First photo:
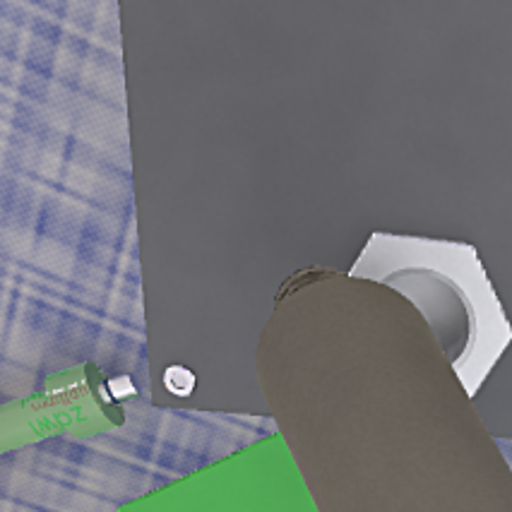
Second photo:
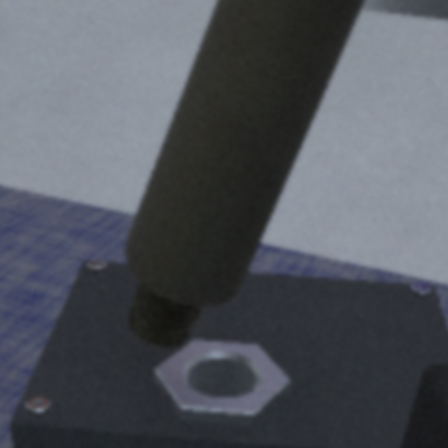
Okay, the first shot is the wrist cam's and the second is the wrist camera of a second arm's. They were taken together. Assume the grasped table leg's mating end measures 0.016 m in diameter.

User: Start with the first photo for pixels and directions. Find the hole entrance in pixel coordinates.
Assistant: (421, 325)

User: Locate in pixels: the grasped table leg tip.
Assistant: (321, 310)

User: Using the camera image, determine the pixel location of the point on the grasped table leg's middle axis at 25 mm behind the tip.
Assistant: (354, 375)

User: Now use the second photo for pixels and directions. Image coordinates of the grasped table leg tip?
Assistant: (158, 325)

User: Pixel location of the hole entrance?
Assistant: (222, 373)

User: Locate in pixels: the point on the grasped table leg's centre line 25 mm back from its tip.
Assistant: (189, 250)

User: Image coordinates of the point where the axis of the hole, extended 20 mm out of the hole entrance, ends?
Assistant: (226, 303)

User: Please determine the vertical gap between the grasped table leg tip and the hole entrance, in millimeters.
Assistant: 11 mm

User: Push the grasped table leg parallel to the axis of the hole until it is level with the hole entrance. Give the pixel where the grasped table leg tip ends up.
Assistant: (158, 363)

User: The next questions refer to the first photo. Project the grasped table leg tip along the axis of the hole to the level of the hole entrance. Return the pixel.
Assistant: (328, 301)

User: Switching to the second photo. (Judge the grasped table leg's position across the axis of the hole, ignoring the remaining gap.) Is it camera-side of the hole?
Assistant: No.

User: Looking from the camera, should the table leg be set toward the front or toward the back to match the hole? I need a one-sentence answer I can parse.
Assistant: It should be set toward the front.

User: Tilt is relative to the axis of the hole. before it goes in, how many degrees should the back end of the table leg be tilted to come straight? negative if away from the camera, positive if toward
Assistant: -14°

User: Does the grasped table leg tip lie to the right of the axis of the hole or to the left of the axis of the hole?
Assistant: left

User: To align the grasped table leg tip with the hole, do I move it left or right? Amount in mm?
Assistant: right, 16 mm

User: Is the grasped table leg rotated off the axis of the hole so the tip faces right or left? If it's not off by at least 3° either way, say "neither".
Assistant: left

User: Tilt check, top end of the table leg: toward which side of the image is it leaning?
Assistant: Right
